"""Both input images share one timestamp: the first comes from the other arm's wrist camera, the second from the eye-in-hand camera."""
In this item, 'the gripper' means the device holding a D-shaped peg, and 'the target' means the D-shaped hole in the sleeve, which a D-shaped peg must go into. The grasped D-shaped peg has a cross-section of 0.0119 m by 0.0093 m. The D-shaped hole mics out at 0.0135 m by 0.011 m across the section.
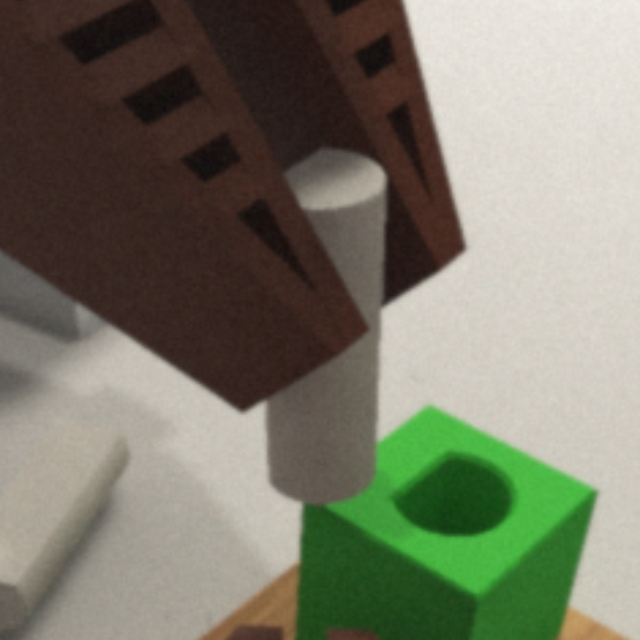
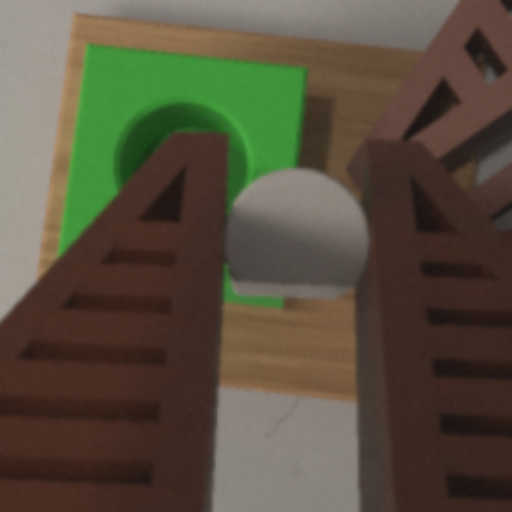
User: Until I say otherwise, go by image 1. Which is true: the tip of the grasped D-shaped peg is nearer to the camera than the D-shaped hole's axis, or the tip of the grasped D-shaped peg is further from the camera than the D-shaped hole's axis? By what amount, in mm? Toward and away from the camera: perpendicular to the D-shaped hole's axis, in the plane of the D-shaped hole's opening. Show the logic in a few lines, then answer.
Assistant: Tip at (320, 470), D-shaped hole at (452, 492)
Gap along the axis ≈ 5.1 mm
Pushed straight in, it lands at (318, 506)
Its miss has a component of 27.7 px nearer to the camera
Scale that way ≈ 5.89 px/mm
Offset = 27.7 / 5.89 = 4.7 mm
So: nearer, 4.7 mm

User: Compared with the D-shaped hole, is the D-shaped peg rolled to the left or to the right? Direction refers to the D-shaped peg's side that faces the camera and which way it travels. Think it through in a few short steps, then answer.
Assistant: Across its tip, its midline runs from (285, 455) to (356, 486)
Matched to the D-shaped hole, that would run from (287, 453) to (354, 487)
So it's rolled about 4° to the right
So: right

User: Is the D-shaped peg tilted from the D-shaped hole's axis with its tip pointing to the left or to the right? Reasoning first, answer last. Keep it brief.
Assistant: Tip at (320, 470)
30 mm back along its center line: (319, 211)
If it were straight, that would be at (337, 213)
The difference has a component of 18.3 px to the left
At about 11.0 px/mm, that's 18.3 / 11.0 = 1.7 mm
Its upper end leans asin(1.7 / 30) = 3° that way, so its tip points to the right
So: right

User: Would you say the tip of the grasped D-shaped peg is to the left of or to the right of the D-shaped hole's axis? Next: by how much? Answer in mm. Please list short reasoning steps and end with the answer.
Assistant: Tip at (320, 470), D-shaped hole at (452, 492)
Gap along the axis ≈ 5.1 mm
Pushed straight in, it lands at (318, 506)
Its miss has a component of 131.2 px to the left
Scale that way ≈ 9.06 px/mm
Offset = 131.2 / 9.06 = 14.5 mm
So: left, 14.5 mm
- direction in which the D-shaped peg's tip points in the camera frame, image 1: [0.04, 0.70, 0.71]
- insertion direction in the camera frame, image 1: [-0.02, 0.69, 0.72]
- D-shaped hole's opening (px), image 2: (183, 164)
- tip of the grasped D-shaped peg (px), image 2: (286, 263)
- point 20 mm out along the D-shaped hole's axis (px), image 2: (171, 129)
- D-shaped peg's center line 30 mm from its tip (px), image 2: (295, 244)
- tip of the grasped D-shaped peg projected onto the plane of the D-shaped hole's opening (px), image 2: (286, 268)
